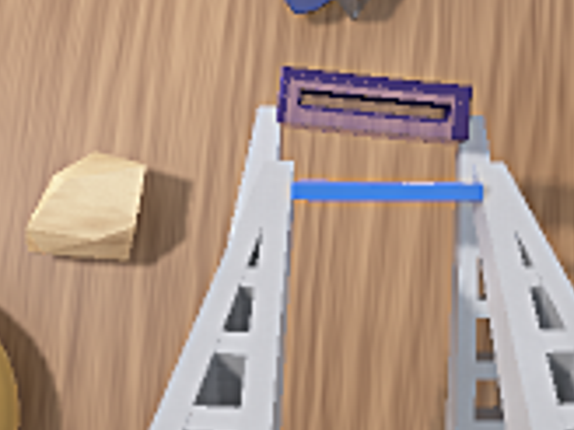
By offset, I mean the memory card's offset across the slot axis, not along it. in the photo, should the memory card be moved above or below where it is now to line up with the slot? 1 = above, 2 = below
1

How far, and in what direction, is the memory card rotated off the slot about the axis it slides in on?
5 degrees counterclockwise

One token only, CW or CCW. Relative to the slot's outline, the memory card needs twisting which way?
CW

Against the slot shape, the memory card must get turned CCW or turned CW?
CW
